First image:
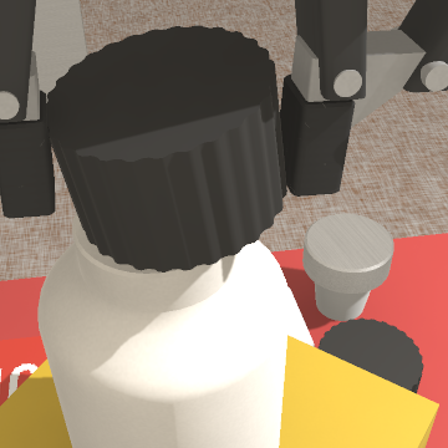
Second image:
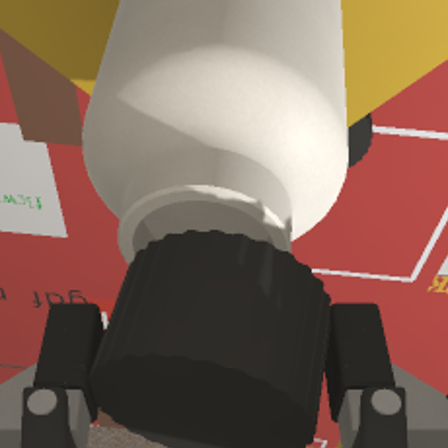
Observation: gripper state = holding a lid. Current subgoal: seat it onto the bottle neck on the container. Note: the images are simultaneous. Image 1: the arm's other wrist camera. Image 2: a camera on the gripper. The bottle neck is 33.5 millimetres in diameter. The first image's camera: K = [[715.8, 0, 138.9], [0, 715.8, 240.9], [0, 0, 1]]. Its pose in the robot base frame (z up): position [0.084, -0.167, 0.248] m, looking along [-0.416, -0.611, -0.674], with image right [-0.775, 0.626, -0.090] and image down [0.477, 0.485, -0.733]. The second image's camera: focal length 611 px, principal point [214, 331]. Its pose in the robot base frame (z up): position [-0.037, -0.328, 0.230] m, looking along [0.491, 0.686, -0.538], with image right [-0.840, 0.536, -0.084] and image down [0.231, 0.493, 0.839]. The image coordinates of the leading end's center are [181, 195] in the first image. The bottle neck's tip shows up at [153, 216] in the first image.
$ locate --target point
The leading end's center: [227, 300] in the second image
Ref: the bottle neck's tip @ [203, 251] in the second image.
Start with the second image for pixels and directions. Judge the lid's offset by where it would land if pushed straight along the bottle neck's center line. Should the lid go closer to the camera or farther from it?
Closer
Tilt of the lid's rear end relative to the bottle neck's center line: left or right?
left
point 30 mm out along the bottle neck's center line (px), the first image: [140, 85]
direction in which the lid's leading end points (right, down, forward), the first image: [0.21, 0.70, 0.68]
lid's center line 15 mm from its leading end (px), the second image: [210, 368]
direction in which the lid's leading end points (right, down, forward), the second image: [0.21, -0.83, 0.52]
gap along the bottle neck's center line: 8.0 mm
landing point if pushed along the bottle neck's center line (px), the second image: [230, 267]
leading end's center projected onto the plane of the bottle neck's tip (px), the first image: [183, 226]
